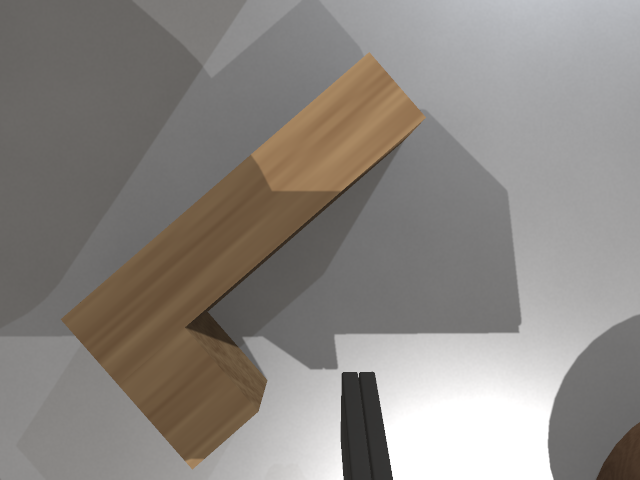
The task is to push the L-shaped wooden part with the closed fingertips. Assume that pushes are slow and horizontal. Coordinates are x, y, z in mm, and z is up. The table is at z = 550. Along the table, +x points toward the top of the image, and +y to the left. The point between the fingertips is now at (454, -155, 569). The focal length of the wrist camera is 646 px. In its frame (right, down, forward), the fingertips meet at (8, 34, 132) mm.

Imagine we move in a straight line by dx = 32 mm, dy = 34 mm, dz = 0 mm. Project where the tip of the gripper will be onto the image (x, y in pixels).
(191, 245)

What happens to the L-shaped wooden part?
It slides, and turns clockwise by about 20° (seen from above).
